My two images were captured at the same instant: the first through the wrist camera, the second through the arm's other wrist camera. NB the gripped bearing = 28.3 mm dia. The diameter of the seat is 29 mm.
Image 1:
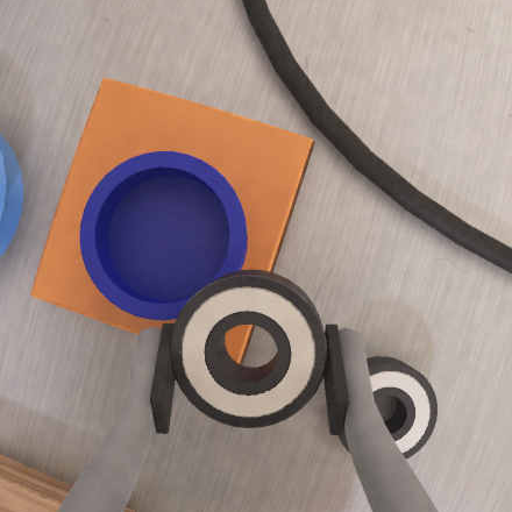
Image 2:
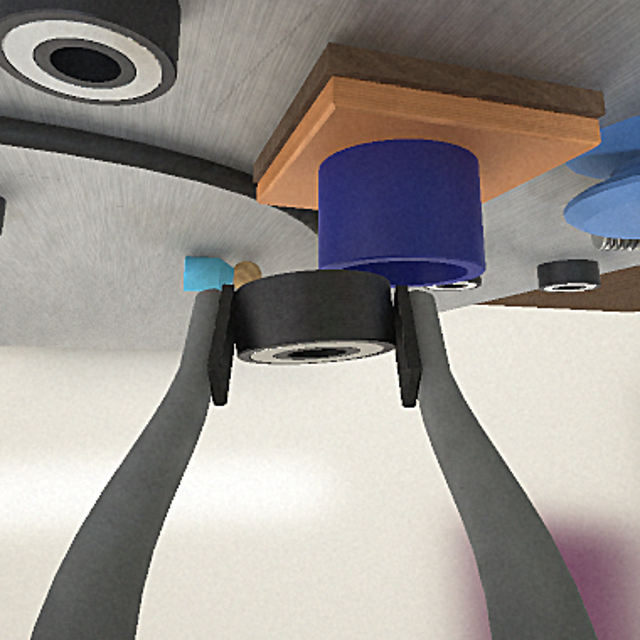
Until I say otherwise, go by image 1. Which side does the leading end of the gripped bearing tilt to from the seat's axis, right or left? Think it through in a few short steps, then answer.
Leading end at (252, 341)
10 mm back along its center line: (248, 352)
If it were straight, that would be at (252, 348)
The difference has a component of 4.1 px left
At about 5.57 px/mm, that's 4.1 / 5.57 = 0.7 mm
Its tail end leans asin(0.7 / 10) = 4° that way, so its leading end points right
Final answer: right

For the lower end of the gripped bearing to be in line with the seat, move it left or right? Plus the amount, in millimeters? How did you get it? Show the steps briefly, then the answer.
Leading end at (252, 341), seat at (161, 234)
Gap along the axis ≈ 7.2 mm
Pushed straight in, it lands at (252, 336)
Its miss has a component of 91.4 px right
Scale that way ≈ 4.76 px/mm
Offset = 91.4 / 4.76 = 19.2 mm
Final answer: left, 19.2 mm

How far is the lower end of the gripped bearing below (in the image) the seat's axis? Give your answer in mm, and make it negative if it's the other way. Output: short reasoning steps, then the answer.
Leading end at (252, 341), seat at (161, 234)
Gap along the axis ≈ 7.2 mm
Pushed straight in, it lands at (252, 336)
Its miss has a component of 102.3 px down in the image
Scale that way ≈ 4.78 px/mm
Offset = 102.3 / 4.78 = 21.4 mm
Final answer: 21.4

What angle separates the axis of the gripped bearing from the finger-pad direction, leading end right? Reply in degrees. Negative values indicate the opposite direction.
4
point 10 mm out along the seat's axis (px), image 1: (152, 231)
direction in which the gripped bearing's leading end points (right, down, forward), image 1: [0.09, -0.09, 0.99]
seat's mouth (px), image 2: (400, 274)
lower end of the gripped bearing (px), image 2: (312, 291)
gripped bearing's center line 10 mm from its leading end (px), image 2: (316, 345)
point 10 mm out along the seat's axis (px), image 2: (401, 320)
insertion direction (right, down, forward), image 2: [0.01, -0.97, 0.25]
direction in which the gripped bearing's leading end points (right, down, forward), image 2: [-0.06, -0.94, 0.33]
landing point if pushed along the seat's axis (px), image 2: (312, 252)

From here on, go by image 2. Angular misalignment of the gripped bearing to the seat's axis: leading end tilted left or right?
left
